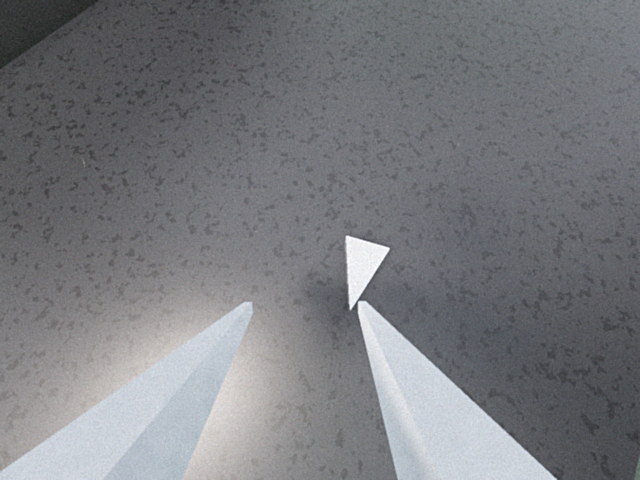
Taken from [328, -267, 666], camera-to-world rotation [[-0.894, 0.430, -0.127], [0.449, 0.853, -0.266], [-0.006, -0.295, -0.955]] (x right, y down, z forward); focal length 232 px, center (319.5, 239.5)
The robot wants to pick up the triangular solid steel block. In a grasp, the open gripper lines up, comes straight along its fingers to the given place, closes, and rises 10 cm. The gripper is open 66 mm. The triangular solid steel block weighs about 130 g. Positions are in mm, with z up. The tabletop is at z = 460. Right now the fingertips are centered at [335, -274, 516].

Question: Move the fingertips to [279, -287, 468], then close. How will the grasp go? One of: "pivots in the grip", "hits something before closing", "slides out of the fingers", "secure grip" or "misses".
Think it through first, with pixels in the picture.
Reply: Open fingertips: [323, 264] and [399, 263]
Their height above the table: 8 mm
Way in: clear.
The fingers overlap it by 11 mm from their tips.
Width at the pads: 28 mm
Once gripped, the pads press on it about 20° from head-on.
Weight: about 130 g
Center of mass: [360, 265]
The pads can hold that.
Answer: secure grip
